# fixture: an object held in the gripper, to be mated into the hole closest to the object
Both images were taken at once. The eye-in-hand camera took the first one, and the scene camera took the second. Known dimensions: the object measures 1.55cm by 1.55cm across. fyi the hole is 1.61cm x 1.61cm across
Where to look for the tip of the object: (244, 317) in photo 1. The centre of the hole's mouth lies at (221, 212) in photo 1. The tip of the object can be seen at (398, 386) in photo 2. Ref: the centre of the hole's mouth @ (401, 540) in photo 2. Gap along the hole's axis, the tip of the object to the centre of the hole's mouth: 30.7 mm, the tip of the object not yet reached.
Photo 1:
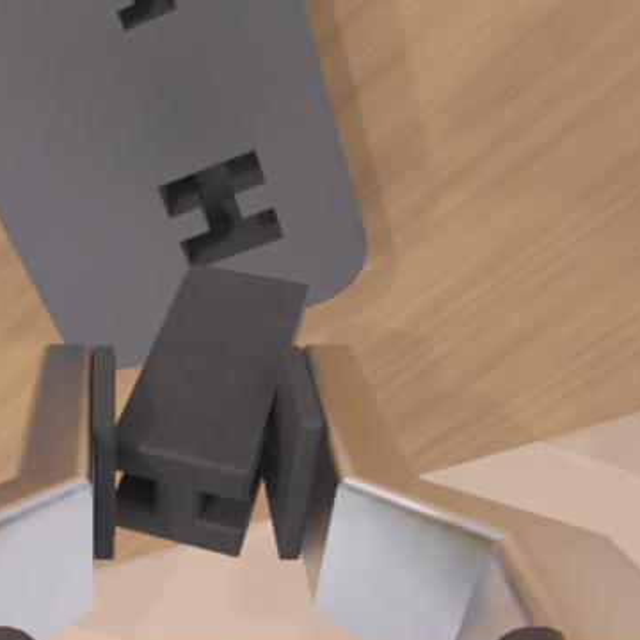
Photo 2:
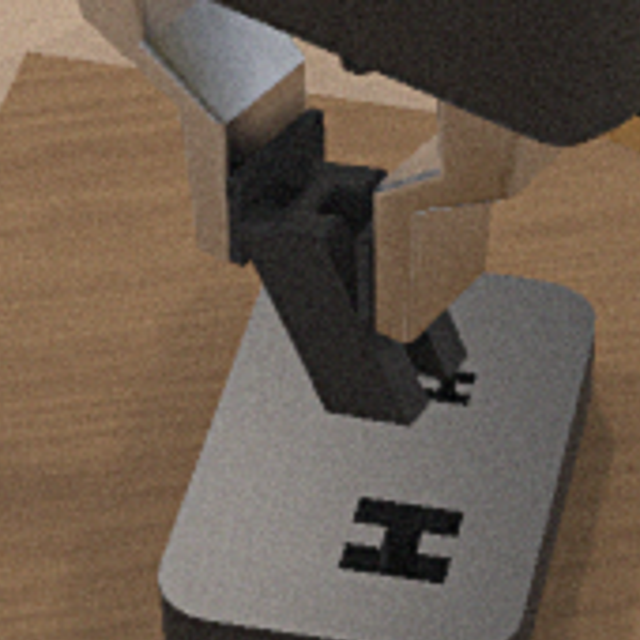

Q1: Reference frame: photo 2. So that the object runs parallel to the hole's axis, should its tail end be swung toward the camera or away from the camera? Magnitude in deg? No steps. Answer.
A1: Toward, 4°
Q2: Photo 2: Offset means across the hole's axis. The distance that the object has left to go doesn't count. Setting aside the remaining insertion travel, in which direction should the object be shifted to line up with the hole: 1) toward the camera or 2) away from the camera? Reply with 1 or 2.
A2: 2
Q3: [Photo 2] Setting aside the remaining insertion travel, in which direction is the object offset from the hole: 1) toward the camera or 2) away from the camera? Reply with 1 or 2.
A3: 1
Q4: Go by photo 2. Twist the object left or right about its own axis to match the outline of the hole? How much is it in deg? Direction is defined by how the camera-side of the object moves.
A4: Right, 23°
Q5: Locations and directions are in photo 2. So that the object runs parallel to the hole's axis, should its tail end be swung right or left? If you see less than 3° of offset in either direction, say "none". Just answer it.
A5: Right
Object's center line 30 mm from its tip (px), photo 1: (184, 478)
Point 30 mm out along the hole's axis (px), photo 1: (242, 309)
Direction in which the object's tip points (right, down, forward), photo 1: [0.32, -0.69, 0.65]
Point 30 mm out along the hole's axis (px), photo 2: (400, 386)
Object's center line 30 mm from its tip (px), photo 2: (319, 218)
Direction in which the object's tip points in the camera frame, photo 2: [0.27, 0.65, 0.71]
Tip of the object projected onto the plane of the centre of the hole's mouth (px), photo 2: (400, 543)
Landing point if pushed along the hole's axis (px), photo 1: (222, 217)
